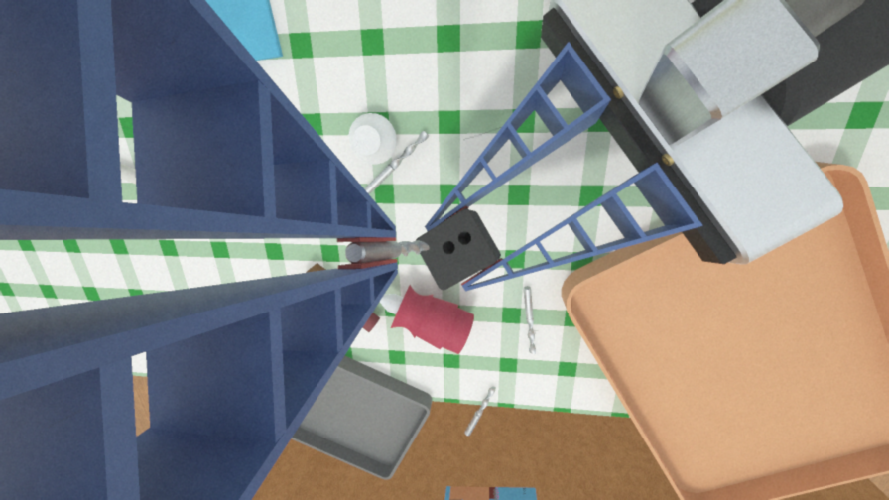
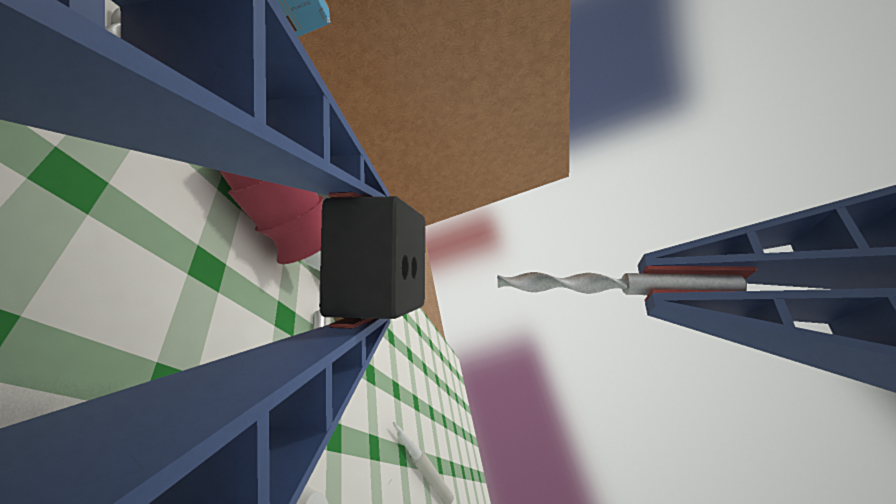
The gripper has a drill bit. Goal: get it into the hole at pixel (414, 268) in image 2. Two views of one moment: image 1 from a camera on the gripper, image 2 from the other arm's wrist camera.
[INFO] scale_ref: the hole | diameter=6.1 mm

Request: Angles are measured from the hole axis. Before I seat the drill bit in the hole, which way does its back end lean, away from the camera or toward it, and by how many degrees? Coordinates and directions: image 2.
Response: Toward the camera, by 3 degrees.
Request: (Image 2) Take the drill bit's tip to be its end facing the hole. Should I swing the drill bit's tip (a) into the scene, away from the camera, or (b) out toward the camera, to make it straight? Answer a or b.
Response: b
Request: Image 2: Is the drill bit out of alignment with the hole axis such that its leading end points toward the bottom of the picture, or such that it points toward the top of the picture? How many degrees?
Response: 1 degree up
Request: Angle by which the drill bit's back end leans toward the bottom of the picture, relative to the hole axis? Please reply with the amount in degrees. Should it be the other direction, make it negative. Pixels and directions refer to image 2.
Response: 1
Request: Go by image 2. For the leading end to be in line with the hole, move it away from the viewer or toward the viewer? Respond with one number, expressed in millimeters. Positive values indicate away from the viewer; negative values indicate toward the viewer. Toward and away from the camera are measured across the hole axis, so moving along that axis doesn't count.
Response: -3
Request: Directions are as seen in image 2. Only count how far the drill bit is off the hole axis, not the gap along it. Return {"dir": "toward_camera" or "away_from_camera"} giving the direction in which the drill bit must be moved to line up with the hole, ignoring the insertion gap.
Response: {"dir": "toward_camera"}
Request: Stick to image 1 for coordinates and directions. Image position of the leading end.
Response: (423, 247)
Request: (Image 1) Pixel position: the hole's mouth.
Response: (448, 247)
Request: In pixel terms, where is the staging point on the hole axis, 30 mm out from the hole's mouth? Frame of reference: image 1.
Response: (428, 252)
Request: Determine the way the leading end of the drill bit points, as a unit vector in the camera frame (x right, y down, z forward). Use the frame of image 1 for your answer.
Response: [0.23, -0.03, 0.97]
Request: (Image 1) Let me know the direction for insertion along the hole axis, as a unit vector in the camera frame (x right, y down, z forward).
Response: [0.27, -0.06, 0.96]
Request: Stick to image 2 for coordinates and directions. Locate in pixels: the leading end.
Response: (497, 281)
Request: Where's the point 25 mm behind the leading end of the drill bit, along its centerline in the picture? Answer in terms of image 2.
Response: (597, 283)
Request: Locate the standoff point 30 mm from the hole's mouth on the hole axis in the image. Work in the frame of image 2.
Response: (528, 268)
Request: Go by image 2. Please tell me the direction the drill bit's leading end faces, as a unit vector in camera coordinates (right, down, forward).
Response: [-0.98, 0.00, 0.20]
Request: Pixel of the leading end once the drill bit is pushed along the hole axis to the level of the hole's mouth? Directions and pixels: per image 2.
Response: (417, 280)
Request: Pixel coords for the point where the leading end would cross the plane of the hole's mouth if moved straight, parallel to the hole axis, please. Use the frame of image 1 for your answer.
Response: (438, 244)
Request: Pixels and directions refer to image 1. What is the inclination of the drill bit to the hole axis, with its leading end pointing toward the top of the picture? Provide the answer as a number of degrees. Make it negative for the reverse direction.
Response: -1
